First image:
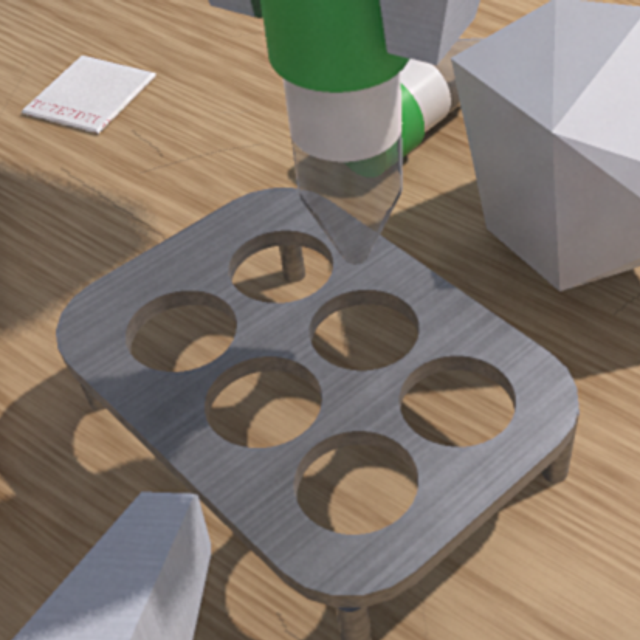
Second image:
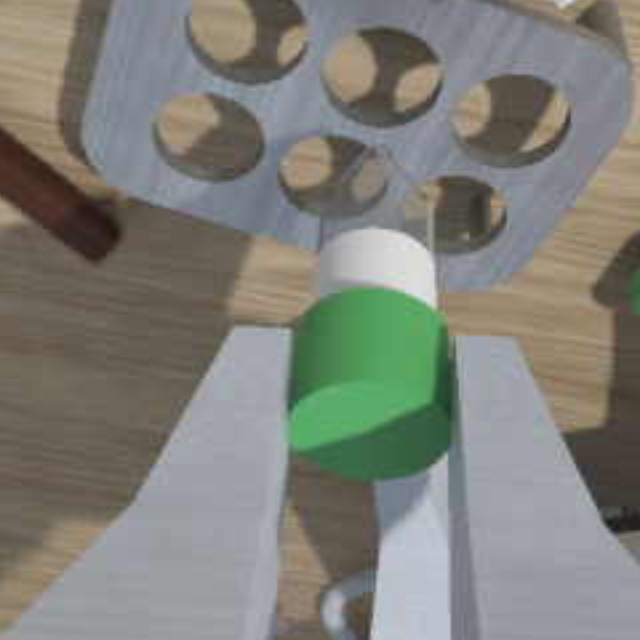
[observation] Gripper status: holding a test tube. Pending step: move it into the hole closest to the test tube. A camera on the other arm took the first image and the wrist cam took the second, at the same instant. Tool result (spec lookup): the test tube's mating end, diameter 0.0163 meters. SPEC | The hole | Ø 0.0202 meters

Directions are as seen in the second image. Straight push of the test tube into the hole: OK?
Yes. It's lined up and straight, so slide it straight in.
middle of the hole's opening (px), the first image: (364, 328)
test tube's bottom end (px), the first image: (355, 256)
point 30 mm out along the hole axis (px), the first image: (353, 198)
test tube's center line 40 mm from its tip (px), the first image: (338, 35)
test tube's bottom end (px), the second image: (378, 153)
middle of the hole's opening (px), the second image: (381, 79)
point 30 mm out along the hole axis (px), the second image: (376, 199)
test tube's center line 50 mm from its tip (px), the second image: (369, 418)
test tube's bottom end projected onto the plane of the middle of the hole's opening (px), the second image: (381, 83)
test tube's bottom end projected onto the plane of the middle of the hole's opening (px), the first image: (362, 331)
